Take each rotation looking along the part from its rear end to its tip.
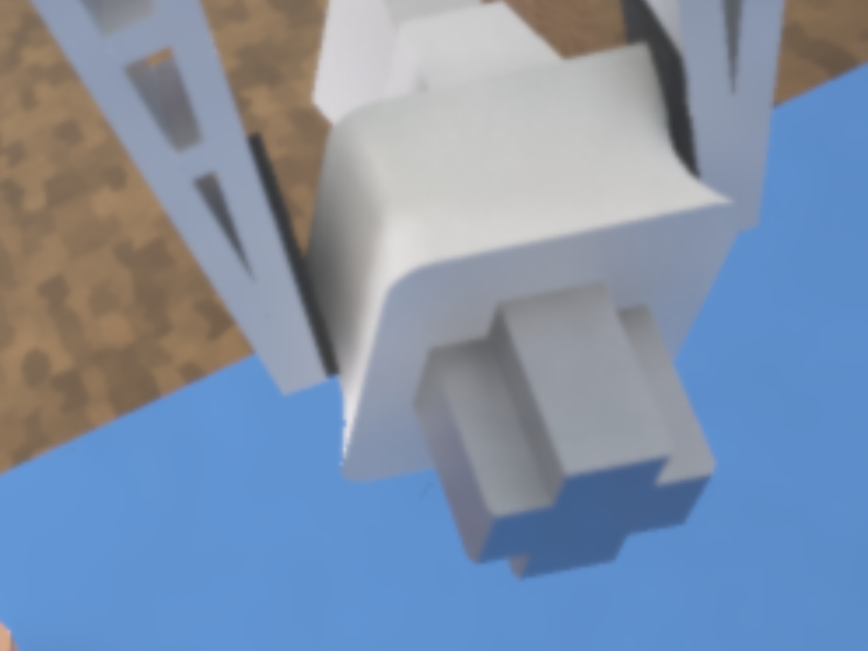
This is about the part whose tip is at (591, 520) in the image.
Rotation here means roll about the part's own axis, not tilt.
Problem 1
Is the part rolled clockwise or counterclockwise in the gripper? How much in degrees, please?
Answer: Counterclockwise, 16°
